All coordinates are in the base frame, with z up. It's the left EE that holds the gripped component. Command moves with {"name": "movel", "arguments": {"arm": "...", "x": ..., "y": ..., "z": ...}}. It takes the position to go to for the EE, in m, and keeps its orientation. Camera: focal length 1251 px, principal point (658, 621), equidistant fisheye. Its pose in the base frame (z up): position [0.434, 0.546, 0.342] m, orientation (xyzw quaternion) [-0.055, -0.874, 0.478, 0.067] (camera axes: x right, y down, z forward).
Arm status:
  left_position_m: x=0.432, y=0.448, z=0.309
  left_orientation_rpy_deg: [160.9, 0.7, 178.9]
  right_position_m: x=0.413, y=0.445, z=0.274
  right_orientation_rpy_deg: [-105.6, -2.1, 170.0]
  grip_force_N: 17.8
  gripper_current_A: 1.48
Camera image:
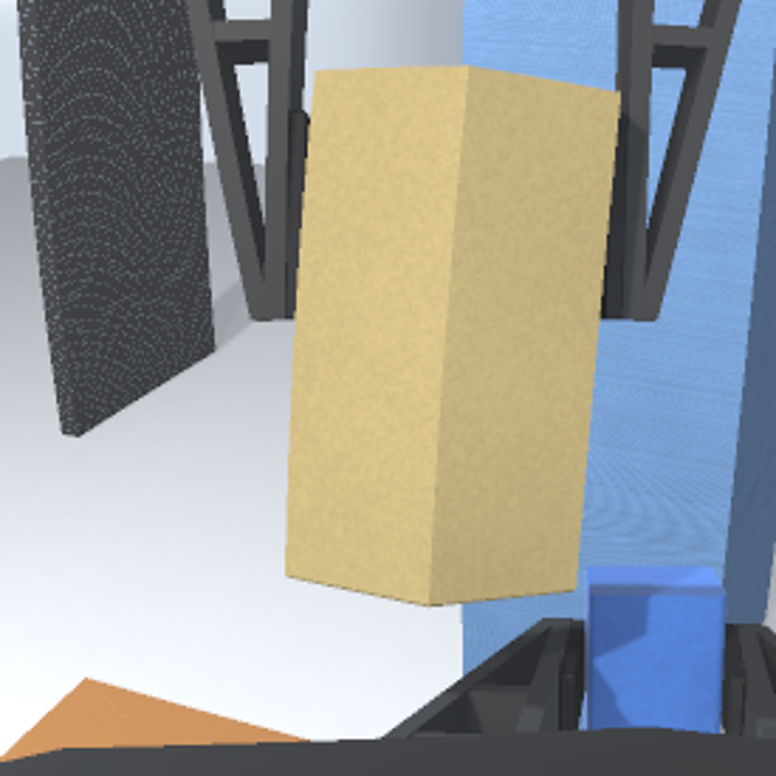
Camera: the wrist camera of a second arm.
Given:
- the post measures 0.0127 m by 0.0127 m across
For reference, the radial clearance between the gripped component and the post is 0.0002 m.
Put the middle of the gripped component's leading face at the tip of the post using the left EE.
{"name": "movel", "arguments": {"arm": "left", "x": 0.411, "y": 0.437, "z": 0.301}}

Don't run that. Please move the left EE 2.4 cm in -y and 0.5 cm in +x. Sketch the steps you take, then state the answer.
Now at x=0.432, y=0.448, z=0.309
Move by x=0.005, y=-0.024, z=0.000
x: 0.432 + 0.005 = 0.437
y: 0.448 - 0.024 = 0.424
z: 0.309 + 0.000 = 0.309
Final answer: {"name": "movel", "arguments": {"arm": "left", "x": 0.437, "y": 0.424, "z": 0.309}}
